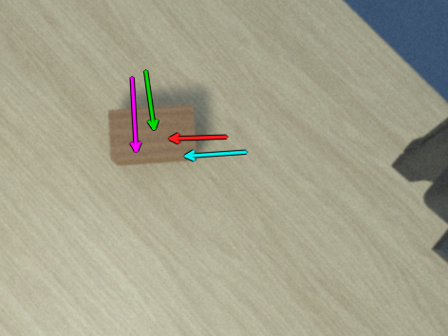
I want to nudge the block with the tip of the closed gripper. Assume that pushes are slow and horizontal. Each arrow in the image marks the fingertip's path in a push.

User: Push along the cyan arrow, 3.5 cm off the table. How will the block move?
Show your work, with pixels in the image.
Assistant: The push goes from (245, 152) to (186, 156).
In the image, it goes mostly left.
The center of mass is at (153, 136).
The push's line passes below the center of mass.
Pushing left, below the center of mass, turns it clockwise.
Answer: It slides, and turns clockwise by about 15° (seen from above).
